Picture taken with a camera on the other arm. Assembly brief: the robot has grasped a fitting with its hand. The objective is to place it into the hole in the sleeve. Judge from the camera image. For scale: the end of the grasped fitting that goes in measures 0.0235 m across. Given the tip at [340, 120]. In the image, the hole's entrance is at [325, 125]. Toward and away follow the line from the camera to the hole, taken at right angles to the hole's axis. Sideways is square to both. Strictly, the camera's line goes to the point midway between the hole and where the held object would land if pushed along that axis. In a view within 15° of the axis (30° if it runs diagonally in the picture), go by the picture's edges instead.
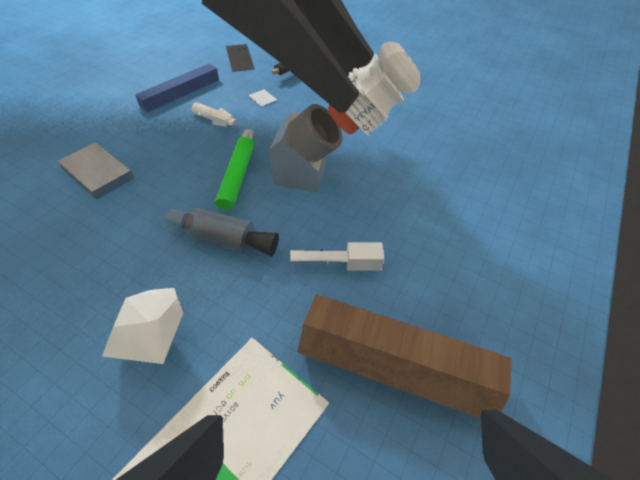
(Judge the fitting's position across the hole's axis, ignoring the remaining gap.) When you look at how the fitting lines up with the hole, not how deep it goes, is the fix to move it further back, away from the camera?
Yes
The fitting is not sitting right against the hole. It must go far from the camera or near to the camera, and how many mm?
Far from the camera, by 4.5 mm.
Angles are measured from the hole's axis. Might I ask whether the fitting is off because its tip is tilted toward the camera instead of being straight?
Yes
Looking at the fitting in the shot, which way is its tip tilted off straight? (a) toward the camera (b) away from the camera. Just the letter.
a
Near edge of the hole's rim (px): [316, 132]
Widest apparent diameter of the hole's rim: 40 px
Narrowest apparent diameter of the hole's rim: 21 px
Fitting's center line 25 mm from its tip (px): [370, 92]
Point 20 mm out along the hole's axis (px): [347, 109]
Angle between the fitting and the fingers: 95 degrees
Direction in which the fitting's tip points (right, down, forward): [-0.72, 0.53, 0.45]
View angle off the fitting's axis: 76 degrees
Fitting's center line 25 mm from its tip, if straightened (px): [370, 97]
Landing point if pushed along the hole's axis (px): [325, 131]
